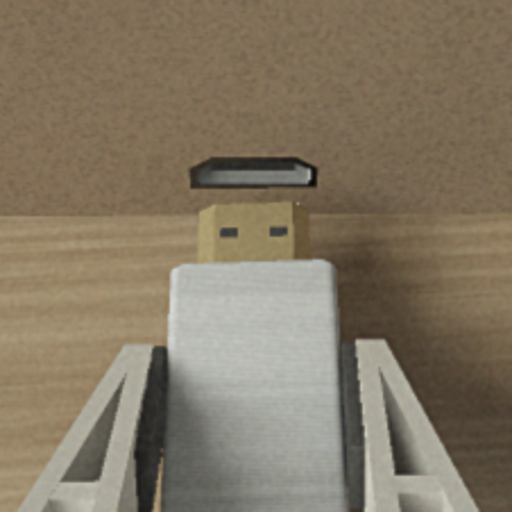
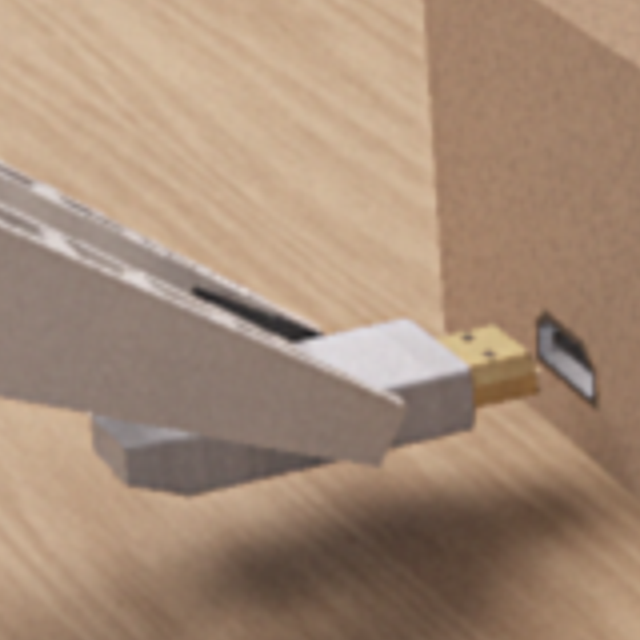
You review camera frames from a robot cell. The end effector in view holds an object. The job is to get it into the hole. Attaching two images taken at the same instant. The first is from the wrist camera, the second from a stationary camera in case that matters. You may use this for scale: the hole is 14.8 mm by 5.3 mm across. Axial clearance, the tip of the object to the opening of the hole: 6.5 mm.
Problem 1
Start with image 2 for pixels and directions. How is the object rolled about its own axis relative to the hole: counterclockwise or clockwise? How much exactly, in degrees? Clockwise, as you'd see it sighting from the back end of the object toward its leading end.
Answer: Counterclockwise, 2°

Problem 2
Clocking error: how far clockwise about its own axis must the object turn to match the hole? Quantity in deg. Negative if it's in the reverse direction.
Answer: 2

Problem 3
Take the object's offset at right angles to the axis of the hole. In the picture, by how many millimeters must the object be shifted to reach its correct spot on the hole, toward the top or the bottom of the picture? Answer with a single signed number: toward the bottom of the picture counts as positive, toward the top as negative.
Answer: +1 mm

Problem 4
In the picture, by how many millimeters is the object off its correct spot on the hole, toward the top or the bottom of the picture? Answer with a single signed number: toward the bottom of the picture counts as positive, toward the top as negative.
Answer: -1 mm
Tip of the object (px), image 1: [254, 210]
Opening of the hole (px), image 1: [253, 172]
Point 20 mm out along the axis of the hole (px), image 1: [253, 315]
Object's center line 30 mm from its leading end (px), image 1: [255, 452]
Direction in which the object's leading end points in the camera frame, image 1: [-0.03, -0.74, 0.68]
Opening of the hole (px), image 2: [565, 355]
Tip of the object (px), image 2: [513, 356]
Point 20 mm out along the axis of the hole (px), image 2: [406, 391]
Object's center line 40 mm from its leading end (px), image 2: [189, 432]
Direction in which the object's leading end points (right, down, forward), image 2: [0.92, -0.15, 0.37]
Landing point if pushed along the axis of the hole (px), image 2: [565, 345]
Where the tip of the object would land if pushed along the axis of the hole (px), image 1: [254, 167]
